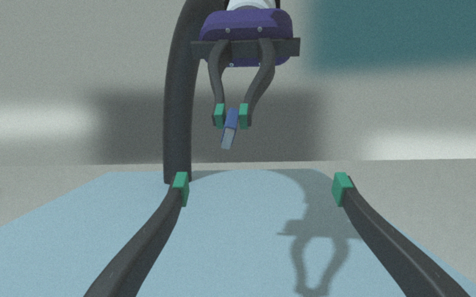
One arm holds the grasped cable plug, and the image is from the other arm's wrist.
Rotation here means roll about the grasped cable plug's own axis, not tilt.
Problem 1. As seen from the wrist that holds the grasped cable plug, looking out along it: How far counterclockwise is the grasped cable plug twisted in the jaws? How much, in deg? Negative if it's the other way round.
18
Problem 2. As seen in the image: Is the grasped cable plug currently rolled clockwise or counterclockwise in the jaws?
Clockwise
